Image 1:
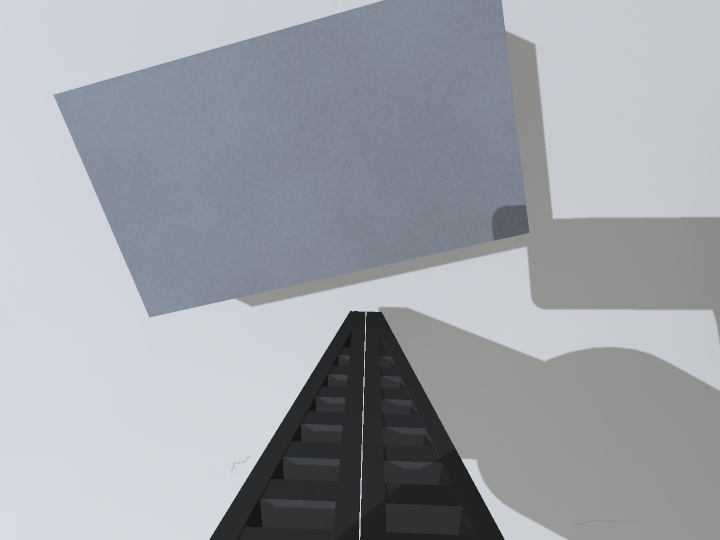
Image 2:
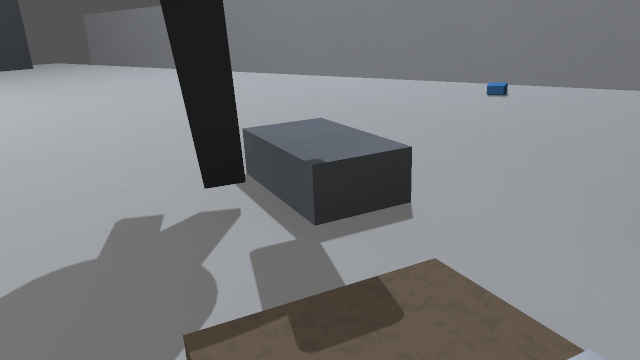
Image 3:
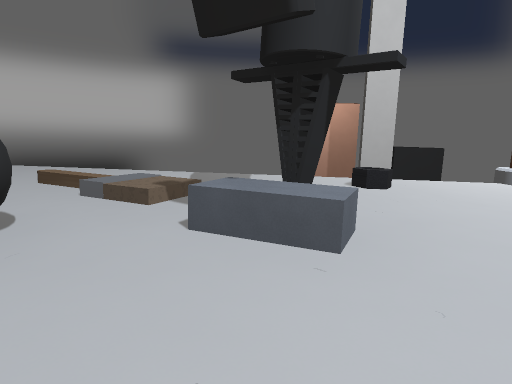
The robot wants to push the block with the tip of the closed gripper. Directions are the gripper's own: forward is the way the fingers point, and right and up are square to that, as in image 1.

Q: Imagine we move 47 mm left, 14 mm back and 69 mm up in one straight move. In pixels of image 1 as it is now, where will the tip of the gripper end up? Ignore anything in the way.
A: (94, 18)

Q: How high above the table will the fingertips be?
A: 29 mm

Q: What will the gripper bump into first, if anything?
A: The block

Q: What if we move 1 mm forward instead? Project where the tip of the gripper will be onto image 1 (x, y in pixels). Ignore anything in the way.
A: (365, 339)
